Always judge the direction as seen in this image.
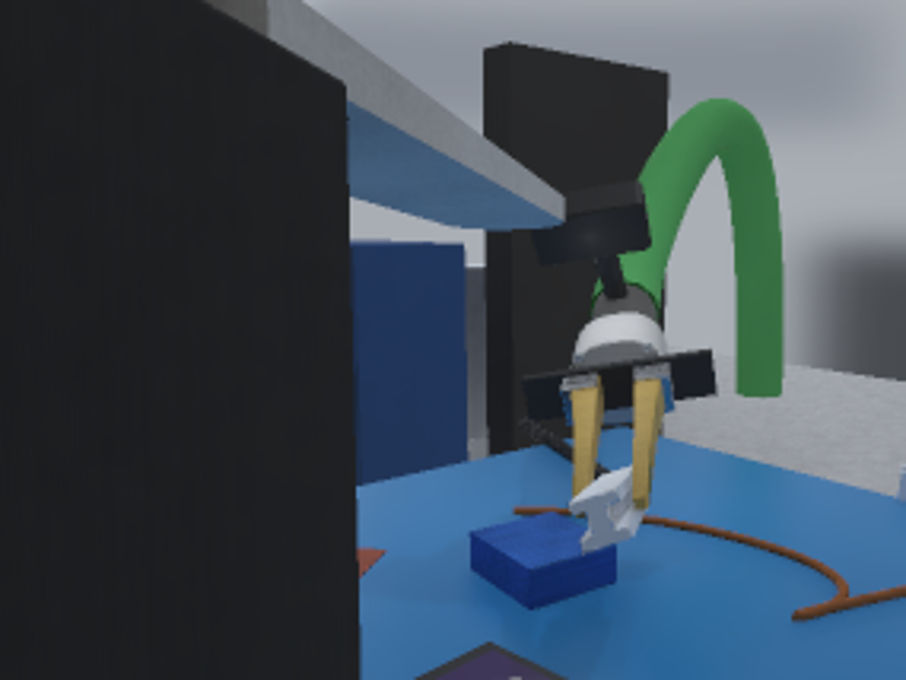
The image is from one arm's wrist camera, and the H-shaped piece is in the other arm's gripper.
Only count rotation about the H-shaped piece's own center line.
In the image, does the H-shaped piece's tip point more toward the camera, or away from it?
toward
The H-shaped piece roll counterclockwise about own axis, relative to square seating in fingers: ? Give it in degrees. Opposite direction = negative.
10
